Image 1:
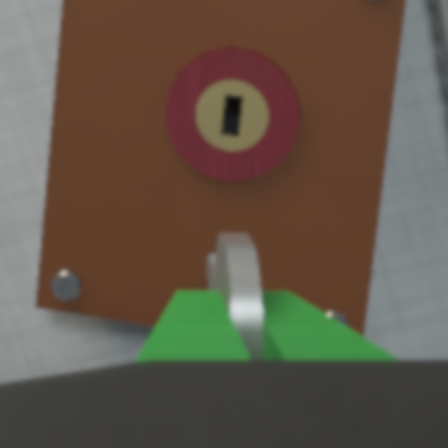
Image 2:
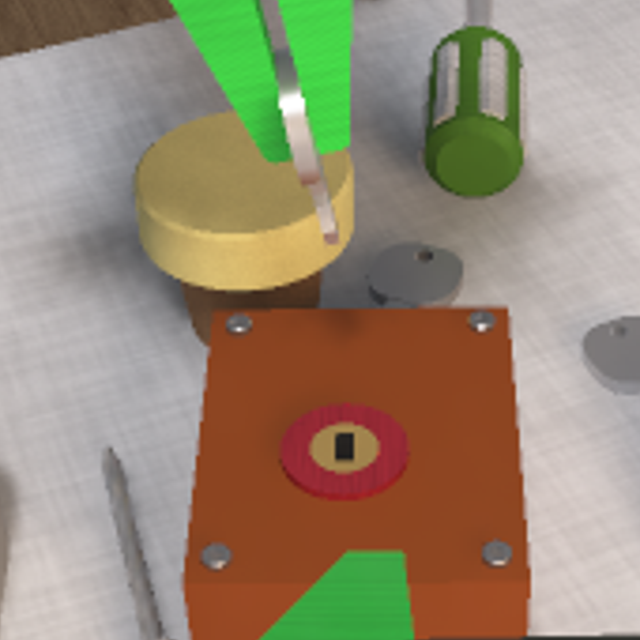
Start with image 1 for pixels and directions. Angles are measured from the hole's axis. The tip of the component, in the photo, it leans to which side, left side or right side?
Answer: left

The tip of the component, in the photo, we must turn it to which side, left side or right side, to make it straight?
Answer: right

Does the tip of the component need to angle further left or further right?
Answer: Further right

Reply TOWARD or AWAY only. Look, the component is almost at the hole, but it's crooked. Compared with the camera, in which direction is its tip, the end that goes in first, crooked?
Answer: AWAY

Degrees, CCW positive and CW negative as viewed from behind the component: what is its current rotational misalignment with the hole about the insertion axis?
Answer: 6°

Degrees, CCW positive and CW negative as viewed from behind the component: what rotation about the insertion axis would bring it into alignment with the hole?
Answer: -6°

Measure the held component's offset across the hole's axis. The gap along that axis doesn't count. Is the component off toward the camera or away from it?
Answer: away

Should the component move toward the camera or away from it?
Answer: toward

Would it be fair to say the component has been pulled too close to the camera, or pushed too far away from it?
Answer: pushed
